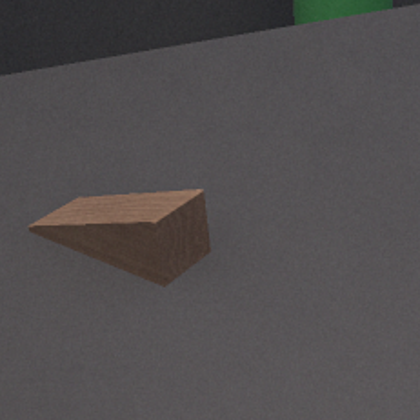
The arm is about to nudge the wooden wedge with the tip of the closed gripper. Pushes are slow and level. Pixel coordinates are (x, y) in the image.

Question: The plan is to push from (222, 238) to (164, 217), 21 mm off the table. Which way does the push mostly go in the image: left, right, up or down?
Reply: left

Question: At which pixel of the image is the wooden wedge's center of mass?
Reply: (133, 228)

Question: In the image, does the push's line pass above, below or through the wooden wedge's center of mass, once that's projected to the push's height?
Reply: Through it

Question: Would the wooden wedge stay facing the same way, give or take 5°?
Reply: Yes.
